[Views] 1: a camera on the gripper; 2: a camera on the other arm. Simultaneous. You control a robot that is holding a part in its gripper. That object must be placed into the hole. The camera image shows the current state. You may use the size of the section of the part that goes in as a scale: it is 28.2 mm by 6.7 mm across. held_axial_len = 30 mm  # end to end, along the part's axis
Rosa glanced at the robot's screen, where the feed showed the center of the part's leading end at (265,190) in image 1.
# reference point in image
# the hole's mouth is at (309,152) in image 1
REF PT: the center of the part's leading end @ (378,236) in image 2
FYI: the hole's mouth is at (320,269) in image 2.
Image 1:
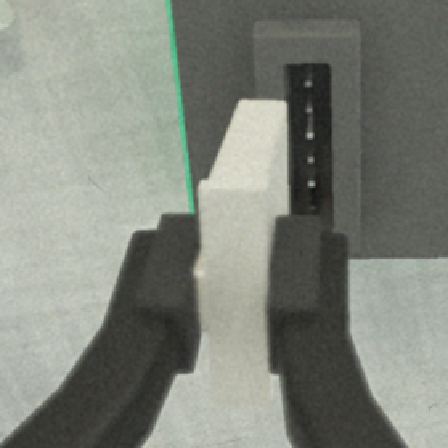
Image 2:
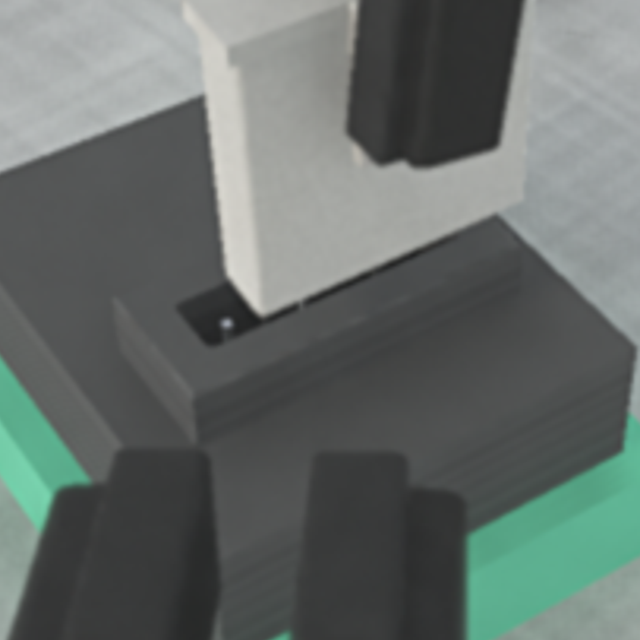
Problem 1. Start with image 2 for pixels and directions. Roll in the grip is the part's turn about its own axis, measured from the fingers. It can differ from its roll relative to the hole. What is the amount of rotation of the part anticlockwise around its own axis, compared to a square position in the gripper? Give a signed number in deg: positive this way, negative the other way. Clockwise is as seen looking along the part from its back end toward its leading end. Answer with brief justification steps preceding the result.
Across its leading end, its midline runs from (242,295) to (505,181)
Square in the fingers, that would run from (242,295) to (505,180)
So it's rolled about 0°
=> 0
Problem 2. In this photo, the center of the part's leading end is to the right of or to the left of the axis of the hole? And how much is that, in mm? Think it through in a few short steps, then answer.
Leading end at (378,236), hole at (320,269)
Gap along the axis ≈ 7.7 mm
Pushed straight in, it lands at (379,298)
Its miss has a component of 57.3 px to the right
Scale that way ≈ 10.49 px/mm
Offset = 57.3 / 10.49 = 5.5 mm
=> 5.5 mm right
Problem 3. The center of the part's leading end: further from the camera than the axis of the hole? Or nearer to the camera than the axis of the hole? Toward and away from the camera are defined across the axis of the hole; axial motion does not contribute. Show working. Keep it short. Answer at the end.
Image 2: leading end at (378,236), hole at (320,269)
Image 1: leading end at (265,190), hole at (309,152)
Let g be the gap along the axis, d the offset away from image 2's camera, and s the offset to the right in image 2
s ≈ 5.5 mm
In image 2 it looks 2.8 mm out along the axis: 0.73 g + 0.68 d - 0.01 s = 2.8
In image 1 it looks -6.1 mm across the axis (right is positive): 0.9 d - 0.44 s = -6.1
Solving: g = 7.7 mm, d = -4.1 mm
=> Nearer
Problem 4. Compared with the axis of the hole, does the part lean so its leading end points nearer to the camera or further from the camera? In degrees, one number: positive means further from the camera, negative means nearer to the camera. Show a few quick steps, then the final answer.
If it were straight, the part would be seen about 48° from end-on
It's seen about 46° from end-on
Its back end leans 48 - 46 = 2° nearer to the camera, so its leading end points further from the camera
=> +2
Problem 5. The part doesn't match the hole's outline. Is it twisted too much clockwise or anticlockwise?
clockwise
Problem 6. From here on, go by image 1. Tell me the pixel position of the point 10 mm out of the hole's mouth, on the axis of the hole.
(307,182)
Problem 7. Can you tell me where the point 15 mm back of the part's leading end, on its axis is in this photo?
(252,241)
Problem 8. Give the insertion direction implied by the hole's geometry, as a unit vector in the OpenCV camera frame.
[-0.01, -0.50, 0.87]
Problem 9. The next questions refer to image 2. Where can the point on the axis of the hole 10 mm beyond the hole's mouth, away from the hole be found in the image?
(317,188)
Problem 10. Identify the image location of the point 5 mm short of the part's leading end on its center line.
(377,195)
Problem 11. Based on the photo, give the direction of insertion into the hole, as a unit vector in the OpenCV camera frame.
[-0.03, 0.66, 0.75]
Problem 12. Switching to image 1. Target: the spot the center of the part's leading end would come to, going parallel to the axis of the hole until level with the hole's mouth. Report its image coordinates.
(269,167)
